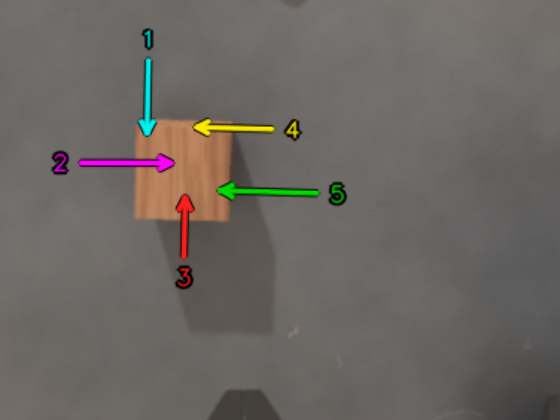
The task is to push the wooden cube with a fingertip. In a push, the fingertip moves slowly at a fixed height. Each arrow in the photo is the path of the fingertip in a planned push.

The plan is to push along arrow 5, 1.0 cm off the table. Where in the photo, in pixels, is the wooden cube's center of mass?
[186, 166]

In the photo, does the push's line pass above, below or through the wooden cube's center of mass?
Below it

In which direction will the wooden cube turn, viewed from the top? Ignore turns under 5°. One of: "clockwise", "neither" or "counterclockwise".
clockwise
